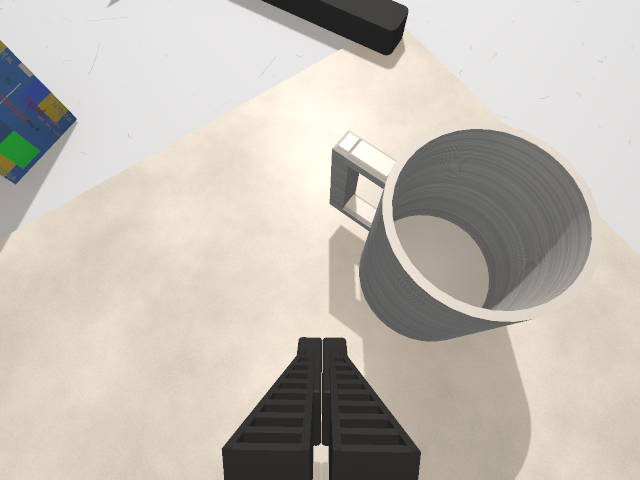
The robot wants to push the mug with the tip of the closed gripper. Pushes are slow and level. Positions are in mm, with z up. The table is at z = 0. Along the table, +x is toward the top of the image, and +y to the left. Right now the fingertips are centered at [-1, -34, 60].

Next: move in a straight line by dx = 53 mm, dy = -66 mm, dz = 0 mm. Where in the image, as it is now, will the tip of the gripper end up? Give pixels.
[471, 233]

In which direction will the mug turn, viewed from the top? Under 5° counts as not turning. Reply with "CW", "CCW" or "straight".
CCW
